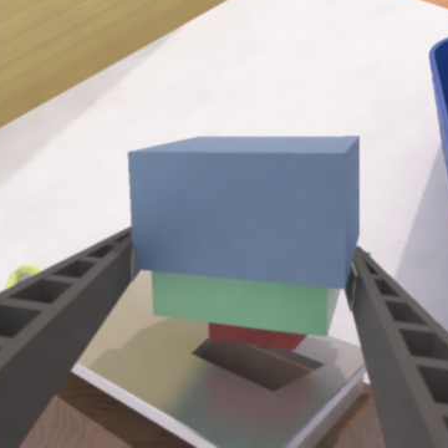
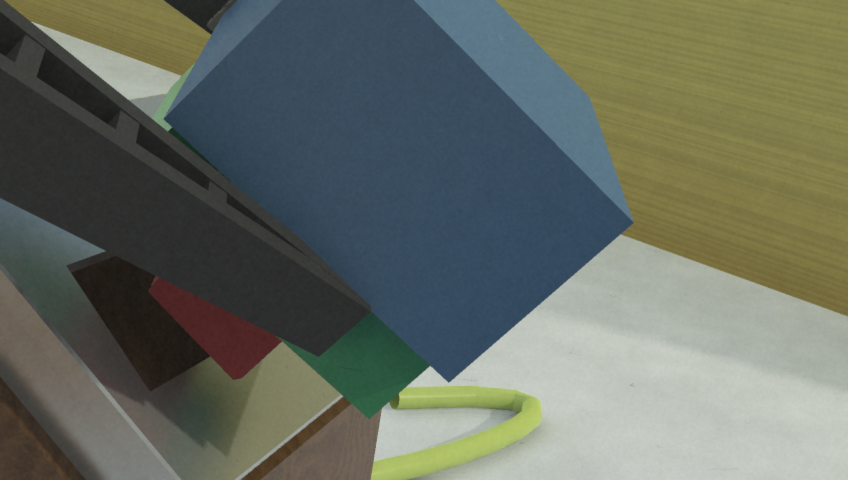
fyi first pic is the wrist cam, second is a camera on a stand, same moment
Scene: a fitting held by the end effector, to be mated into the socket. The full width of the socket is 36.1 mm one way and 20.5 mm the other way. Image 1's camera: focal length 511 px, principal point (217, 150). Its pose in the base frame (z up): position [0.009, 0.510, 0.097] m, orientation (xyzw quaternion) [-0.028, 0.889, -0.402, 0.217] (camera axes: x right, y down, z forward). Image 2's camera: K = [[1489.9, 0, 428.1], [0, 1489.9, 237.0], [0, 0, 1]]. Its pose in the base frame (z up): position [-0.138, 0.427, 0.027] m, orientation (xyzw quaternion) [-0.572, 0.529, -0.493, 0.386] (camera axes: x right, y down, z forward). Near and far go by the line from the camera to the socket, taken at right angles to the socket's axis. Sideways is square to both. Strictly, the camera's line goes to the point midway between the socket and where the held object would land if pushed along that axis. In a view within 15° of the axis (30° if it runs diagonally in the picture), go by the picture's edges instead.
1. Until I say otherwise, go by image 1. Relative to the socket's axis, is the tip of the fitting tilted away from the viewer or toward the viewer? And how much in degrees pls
toward, 1°

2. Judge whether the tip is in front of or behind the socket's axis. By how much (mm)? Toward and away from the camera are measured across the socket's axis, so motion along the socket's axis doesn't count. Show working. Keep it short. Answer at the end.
Image 1: tip at (258, 332), socket at (251, 356)
Image 2: tip at (205, 295), socket at (161, 302)
Let g be the gap along the axis, d the offset away from image 1's camera, and s the offset to the right in image 1
s ≈ 1.9 mm
In image 1 it looks 6.6 mm out along the axis: 0.87 g + 0.49 d = 6.6
In image 2 it looks 3.4 mm across the axis (down is positive): 0.91 d + 0.41 s = 3.4
Solving: g = 6.0 mm, d = 2.9 mm
Answer: behind, 2.9 mm

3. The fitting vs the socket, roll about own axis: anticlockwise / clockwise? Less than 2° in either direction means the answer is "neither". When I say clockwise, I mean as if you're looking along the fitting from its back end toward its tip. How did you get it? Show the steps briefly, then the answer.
Across its tip, its midline runs from (210, 326) to (310, 338)
Matched to the socket, that would run from (218, 319) to (304, 346)
So it's rolled about 19° anticlockwise
Answer: anticlockwise

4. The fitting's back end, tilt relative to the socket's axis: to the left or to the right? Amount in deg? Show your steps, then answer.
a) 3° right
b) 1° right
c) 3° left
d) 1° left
Tip at (258, 332)
50 mm back along its center line: (255, 159)
If it were straight, that would be at (265, 160)
The difference has a component of 10.7 px to the left
At about 3.64 px/mm, that's 10.7 / 3.64 = 2.9 mm
Its back end leans asin(2.9 / 50) = 3° that way, so its tip points to the right
Answer: c

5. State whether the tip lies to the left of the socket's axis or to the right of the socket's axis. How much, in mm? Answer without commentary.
right, 1.9 mm

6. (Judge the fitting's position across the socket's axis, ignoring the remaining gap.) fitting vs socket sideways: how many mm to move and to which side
1.9 mm, left
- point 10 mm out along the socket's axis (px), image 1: (252, 322)
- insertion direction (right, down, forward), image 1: [-0.03, 0.99, 0.13]
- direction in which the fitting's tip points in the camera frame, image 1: [0.03, 0.99, 0.10]
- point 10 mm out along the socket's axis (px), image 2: (208, 258)
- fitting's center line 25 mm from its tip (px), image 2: (330, 177)
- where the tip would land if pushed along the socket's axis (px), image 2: (177, 321)
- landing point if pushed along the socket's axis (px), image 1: (258, 351)

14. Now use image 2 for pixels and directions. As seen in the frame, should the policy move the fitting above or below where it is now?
Above
